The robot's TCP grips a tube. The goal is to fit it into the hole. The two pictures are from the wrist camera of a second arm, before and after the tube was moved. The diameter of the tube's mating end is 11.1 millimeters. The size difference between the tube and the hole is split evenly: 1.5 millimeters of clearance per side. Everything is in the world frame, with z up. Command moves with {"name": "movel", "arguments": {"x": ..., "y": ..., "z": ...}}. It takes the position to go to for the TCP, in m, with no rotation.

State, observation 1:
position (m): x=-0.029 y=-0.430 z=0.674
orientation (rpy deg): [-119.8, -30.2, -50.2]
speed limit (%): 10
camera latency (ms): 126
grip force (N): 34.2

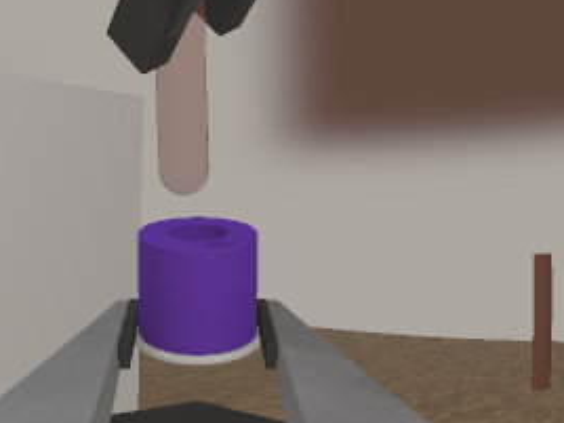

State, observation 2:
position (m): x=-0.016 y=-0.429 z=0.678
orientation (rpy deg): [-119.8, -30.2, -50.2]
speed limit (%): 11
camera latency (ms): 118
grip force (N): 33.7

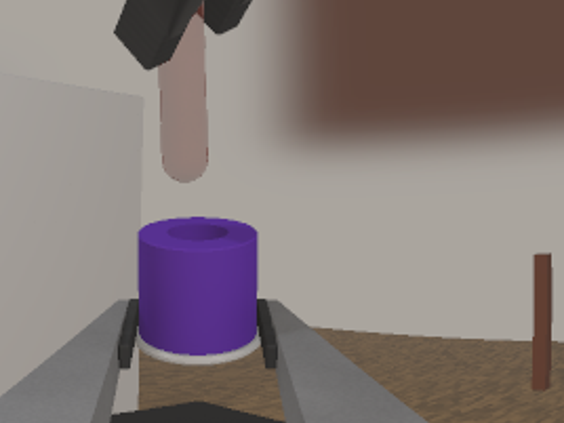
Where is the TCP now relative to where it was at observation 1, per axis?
x=0.013 y=0.001 z=0.004
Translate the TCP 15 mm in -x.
{"name": "movel", "arguments": {"x": -0.031, "y": -0.429, "z": 0.678}}
